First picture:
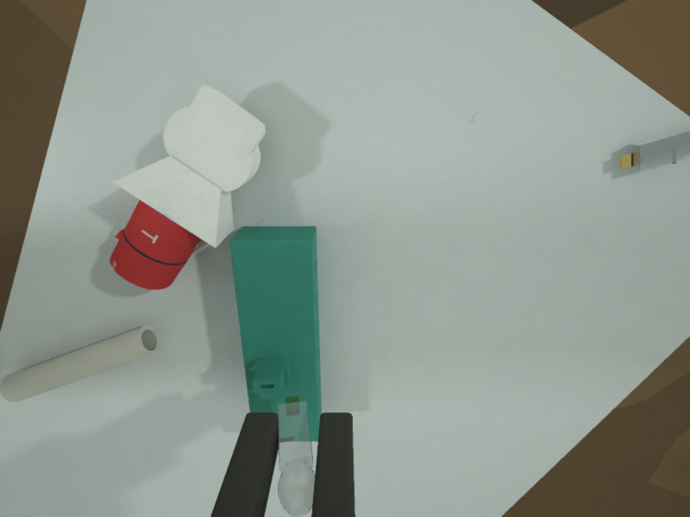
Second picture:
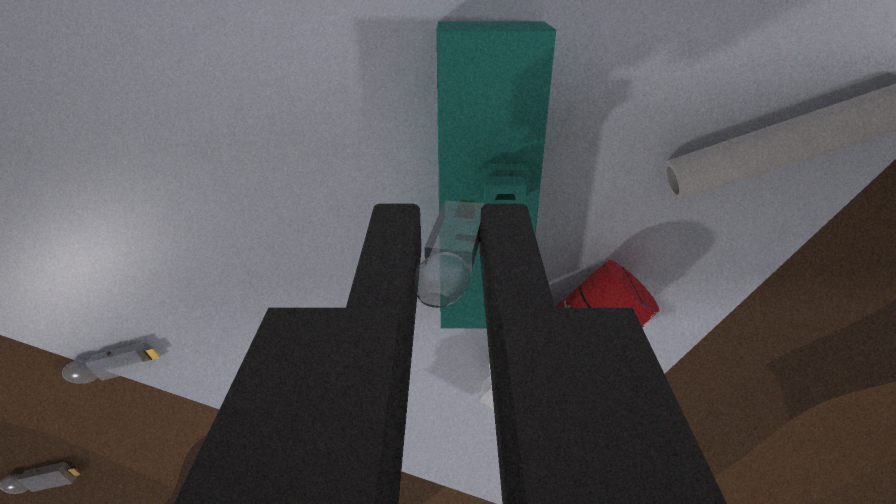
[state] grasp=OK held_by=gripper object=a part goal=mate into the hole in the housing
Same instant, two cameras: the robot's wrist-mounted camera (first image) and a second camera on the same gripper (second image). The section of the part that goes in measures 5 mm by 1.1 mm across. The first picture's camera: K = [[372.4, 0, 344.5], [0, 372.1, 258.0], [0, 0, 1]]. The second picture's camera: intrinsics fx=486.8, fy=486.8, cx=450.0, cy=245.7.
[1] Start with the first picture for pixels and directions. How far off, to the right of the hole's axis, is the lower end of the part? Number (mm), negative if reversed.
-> 10

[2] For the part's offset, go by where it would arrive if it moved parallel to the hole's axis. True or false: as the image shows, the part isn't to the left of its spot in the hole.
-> True

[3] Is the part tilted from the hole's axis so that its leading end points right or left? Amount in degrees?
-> Left, 10°

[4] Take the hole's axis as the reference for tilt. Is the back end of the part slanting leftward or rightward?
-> It slants rightward.

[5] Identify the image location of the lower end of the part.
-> (292, 397)

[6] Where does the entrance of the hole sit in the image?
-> (266, 386)

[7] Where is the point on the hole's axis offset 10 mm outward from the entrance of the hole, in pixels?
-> (261, 405)

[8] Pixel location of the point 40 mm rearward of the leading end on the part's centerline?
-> (298, 500)

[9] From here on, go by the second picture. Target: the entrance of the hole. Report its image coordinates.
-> (505, 197)

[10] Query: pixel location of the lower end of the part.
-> (467, 202)

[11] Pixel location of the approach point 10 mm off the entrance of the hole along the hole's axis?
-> (509, 213)

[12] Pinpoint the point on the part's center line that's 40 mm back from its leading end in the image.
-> (437, 290)

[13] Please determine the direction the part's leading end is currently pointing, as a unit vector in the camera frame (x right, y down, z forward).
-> [0.17, -0.50, 0.85]

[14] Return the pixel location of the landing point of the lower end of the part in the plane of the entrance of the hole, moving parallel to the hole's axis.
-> (467, 194)

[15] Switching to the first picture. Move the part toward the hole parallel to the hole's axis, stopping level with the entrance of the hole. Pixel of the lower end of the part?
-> (293, 388)
